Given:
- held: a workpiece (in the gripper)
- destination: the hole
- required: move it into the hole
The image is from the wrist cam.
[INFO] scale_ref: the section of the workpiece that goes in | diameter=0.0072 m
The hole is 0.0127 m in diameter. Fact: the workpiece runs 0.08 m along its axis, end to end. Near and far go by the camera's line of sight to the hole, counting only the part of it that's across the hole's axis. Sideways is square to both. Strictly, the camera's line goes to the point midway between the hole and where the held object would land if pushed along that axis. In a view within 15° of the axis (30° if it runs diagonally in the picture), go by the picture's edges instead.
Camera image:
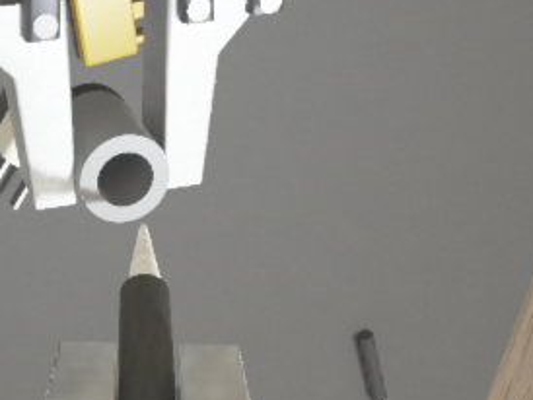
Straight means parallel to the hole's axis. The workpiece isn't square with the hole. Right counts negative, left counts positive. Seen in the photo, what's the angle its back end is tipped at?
14.9°
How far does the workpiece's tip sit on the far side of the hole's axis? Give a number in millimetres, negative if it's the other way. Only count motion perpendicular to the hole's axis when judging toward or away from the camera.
+5
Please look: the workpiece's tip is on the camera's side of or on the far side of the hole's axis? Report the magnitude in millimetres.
Far side, 5 mm
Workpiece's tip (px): [143, 227]
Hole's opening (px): [125, 179]
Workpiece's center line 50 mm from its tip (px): [146, 378]
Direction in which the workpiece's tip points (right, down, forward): [-0.02, -0.65, 0.76]
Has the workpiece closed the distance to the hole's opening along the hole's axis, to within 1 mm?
No
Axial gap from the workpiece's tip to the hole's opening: 12 mm
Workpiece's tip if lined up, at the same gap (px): [142, 205]
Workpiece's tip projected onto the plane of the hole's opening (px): [126, 201]
